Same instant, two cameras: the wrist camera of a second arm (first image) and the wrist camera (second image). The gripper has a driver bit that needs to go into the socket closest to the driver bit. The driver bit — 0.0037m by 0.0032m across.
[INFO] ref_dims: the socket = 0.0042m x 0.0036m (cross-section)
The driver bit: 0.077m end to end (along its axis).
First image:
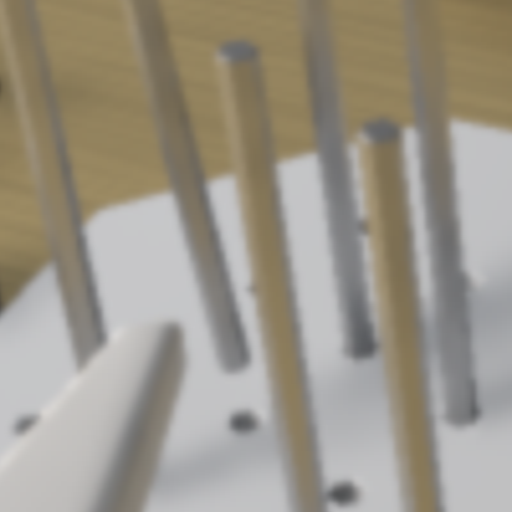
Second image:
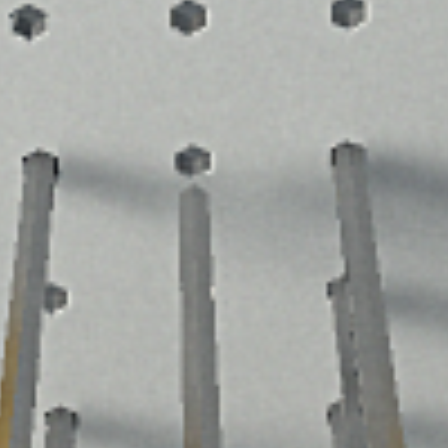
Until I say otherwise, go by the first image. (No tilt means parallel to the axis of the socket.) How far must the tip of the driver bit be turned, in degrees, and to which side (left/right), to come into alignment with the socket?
4 degrees, left
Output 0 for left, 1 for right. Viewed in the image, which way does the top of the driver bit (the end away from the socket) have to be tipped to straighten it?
1
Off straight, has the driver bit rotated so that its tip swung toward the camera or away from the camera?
Toward the camera
